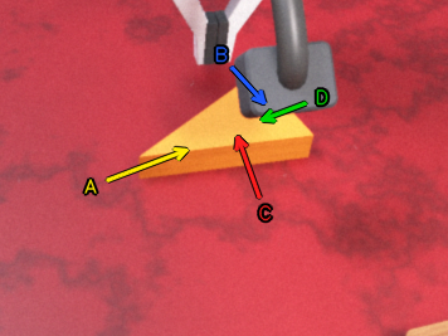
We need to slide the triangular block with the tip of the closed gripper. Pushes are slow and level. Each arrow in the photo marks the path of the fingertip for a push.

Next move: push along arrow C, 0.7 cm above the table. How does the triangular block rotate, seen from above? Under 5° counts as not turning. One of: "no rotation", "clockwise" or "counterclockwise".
no rotation
